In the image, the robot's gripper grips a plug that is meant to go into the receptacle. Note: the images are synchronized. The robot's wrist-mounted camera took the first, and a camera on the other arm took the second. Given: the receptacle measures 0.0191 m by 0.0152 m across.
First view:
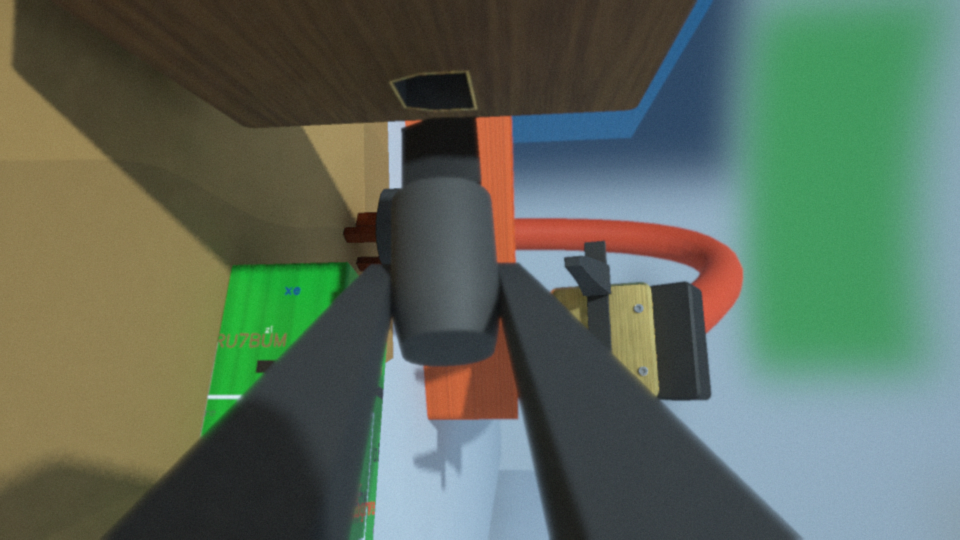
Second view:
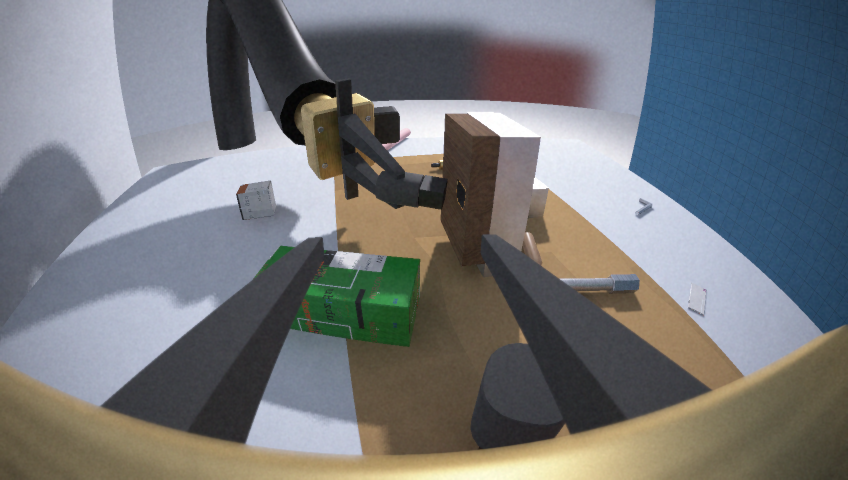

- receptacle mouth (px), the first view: [435, 93]
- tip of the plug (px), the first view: [439, 147]
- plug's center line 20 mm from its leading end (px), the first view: [443, 229]
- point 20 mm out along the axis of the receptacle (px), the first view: [436, 187]
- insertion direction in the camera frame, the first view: [-0.02, -1.00, 0.08]
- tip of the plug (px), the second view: [444, 195]
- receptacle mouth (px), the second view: [460, 194]
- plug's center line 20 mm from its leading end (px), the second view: [414, 190]
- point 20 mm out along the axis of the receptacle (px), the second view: [431, 196]
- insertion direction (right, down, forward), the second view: [0.98, -0.08, 0.16]
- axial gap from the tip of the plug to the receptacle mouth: 11.3 mm
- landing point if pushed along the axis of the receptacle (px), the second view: [461, 194]
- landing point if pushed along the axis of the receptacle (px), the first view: [438, 94]

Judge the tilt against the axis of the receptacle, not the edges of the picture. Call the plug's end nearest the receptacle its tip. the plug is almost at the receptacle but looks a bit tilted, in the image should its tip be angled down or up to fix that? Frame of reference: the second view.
its tip should be angled up.

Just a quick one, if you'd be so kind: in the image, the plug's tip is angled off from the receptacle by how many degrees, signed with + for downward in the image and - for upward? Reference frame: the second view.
+13.3°

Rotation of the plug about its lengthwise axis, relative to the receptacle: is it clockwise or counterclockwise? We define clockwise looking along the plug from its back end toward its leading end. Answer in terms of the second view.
clockwise

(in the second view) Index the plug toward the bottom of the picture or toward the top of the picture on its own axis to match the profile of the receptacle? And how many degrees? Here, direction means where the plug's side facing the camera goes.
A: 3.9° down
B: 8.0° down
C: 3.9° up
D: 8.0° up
D

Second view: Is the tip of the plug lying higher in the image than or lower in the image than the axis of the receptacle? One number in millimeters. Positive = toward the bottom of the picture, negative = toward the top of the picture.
-0.2

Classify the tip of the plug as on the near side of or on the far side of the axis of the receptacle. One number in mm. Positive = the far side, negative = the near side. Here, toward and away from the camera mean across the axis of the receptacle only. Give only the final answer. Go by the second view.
-1.0

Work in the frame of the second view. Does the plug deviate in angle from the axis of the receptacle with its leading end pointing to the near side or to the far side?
near side

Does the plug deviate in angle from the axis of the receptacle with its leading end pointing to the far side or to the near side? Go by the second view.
near side
